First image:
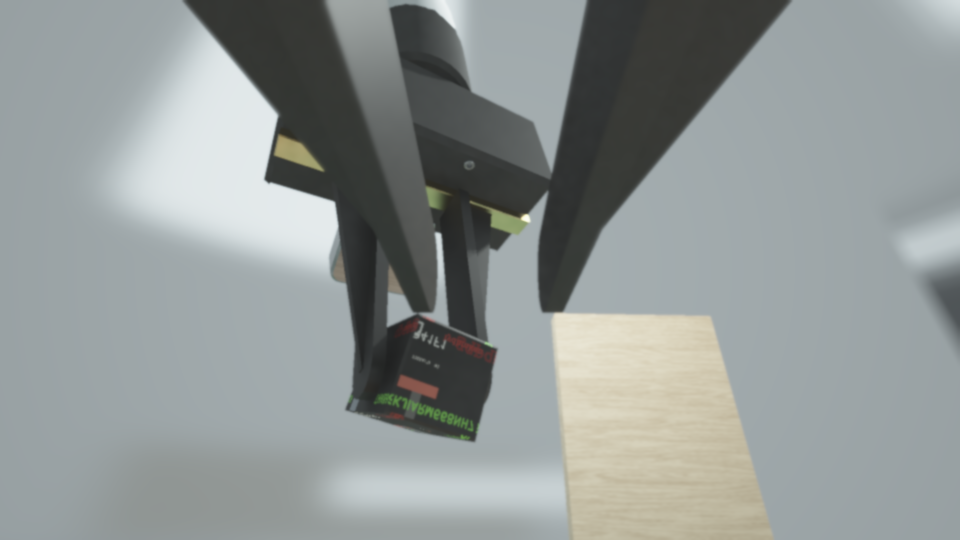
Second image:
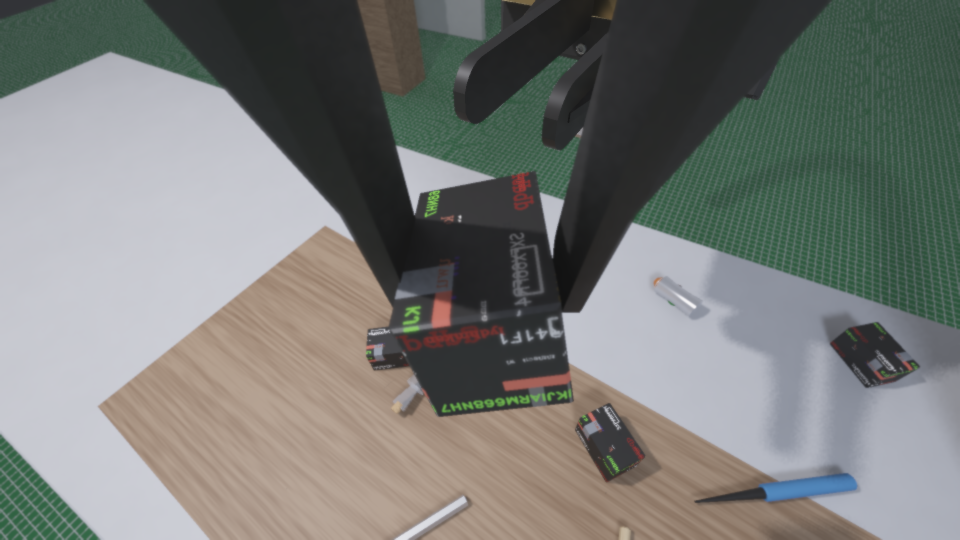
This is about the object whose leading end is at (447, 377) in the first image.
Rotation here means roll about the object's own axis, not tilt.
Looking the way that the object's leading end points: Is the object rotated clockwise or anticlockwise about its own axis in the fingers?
anticlockwise
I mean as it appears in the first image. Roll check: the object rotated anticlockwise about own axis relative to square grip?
no
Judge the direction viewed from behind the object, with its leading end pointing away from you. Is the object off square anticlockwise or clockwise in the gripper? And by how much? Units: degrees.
12° anticlockwise
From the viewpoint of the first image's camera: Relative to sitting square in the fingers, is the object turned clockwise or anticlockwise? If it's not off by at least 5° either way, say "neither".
clockwise
